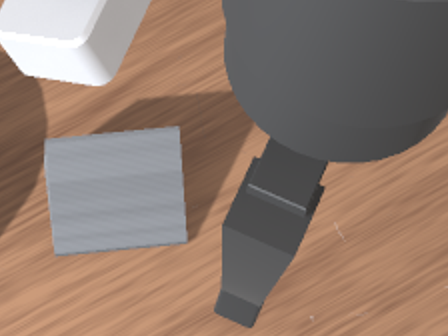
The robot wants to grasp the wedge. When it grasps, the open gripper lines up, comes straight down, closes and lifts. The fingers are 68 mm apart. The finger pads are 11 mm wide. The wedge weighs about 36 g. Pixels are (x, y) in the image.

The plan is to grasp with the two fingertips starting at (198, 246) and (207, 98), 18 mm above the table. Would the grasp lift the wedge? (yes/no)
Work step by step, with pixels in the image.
Way in: clear.
Between the pads: nothing. They close 3 mm to the side of it.
Answer: no
